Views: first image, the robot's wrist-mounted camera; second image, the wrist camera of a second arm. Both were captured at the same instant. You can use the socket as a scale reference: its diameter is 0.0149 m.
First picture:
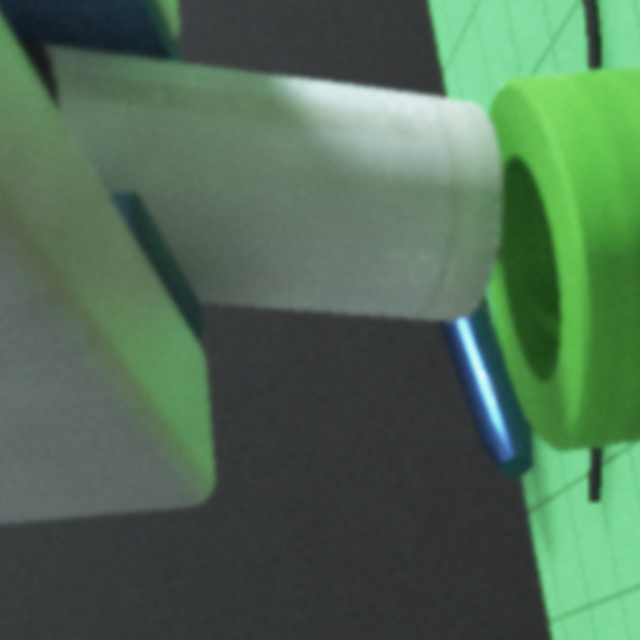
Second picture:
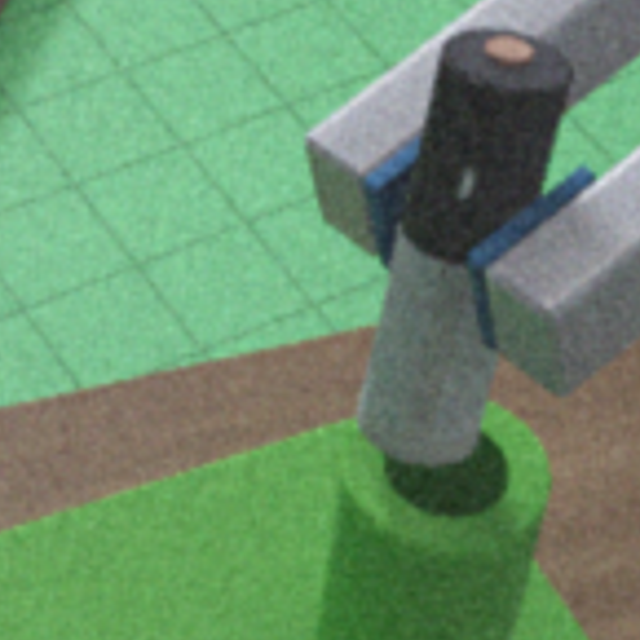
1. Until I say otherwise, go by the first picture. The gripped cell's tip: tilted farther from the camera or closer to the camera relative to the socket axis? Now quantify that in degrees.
farther, 9 deg

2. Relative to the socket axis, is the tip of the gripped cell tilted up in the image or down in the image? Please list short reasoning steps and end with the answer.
Tip at (466, 213)
20 mm back along its center line: (164, 181)
If it were straight, that would be at (161, 245)
The difference has a component of 62.1 px up in the image
At about 16.55 px/mm, that's 62.1 / 16.55 = 3.8 mm
Its back end leans asin(3.8 / 20) = 11° that way, so its tip points down in the image
Final answer: down

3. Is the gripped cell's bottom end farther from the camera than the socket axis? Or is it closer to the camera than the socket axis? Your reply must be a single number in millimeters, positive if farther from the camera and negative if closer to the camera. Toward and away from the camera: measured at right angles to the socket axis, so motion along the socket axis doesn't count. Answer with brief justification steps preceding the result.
The first picture: tip at (466, 213), socket at (529, 270)
The second picture: tip at (415, 429), socket at (447, 467)
Let g be the gap along the axis, d the offset away from the first picture's camera, and s the offset downward in the first picture
s ≈ -4.1 mm
In the first picture it looks 3.6 mm out along the axis: 0.97 g + 0.25 d = 3.6
In the second picture it looks -4.4 mm across the axis (right is positive): -0.87 d + 0.5 s = -4.4
Solving: g = 3.0 mm, d = 2.7 mm
Final answer: 2.7
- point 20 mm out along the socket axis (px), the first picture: (225, 305)
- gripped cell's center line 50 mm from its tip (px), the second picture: (508, 58)
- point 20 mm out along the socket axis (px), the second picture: (470, 355)
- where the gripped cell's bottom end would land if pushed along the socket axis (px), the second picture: (412, 445)
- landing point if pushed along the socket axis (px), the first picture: (510, 208)
